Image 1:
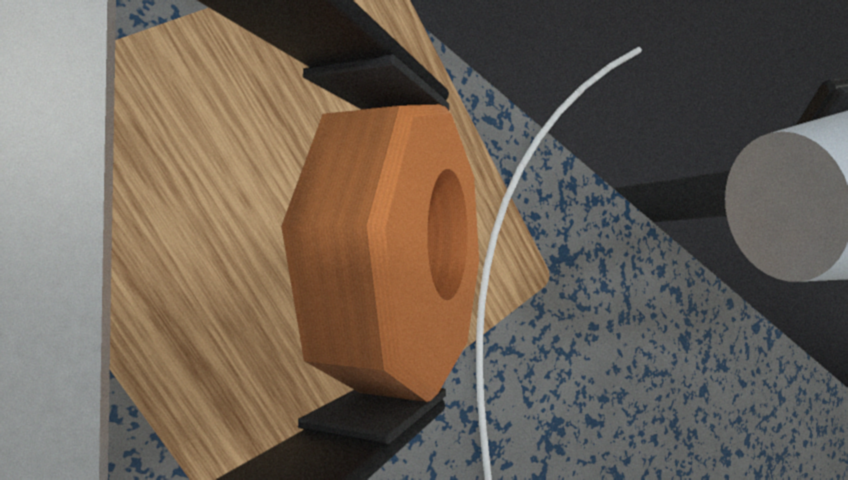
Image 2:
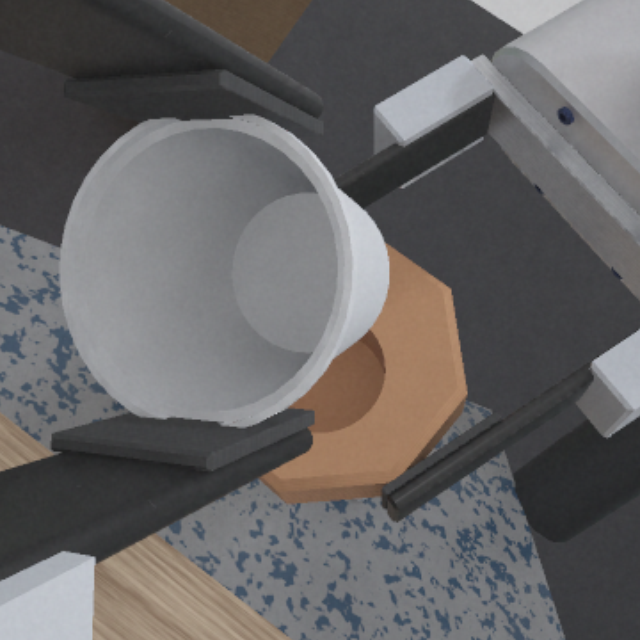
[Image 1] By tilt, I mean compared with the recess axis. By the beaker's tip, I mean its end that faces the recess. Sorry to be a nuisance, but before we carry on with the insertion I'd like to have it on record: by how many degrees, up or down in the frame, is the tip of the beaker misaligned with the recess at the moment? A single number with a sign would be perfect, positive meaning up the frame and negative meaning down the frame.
-9°
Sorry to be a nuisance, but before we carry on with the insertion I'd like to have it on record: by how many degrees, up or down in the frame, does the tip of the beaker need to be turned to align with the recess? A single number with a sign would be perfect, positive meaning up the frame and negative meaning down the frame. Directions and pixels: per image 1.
+9°
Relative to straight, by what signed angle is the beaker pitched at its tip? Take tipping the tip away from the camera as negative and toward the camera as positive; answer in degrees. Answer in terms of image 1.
+26°
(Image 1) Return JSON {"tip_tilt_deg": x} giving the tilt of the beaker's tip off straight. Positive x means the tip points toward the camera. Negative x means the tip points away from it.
{"tip_tilt_deg": 26}
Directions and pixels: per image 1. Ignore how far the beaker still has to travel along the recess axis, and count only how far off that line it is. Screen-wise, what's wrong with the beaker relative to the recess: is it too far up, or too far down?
It's too far up on the screen.
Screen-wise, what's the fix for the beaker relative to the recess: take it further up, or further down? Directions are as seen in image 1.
Take it further down on the screen.
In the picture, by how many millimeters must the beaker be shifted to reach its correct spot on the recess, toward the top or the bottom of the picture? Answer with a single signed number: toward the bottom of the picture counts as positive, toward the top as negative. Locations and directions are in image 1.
+5 mm
